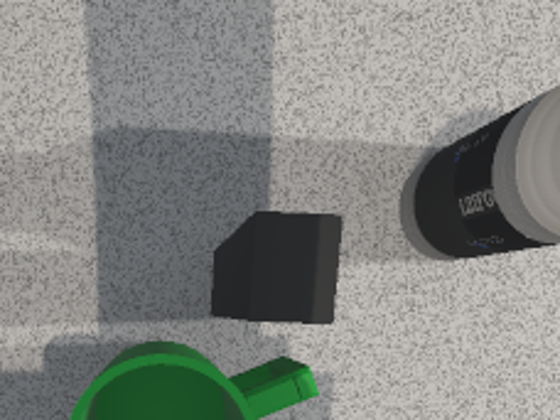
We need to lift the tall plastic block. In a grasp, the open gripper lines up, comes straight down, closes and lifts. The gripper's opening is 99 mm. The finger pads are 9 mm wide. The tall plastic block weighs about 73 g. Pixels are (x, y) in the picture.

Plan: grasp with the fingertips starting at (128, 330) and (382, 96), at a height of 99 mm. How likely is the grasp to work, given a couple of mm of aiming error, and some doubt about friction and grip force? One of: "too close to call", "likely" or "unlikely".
unlikely
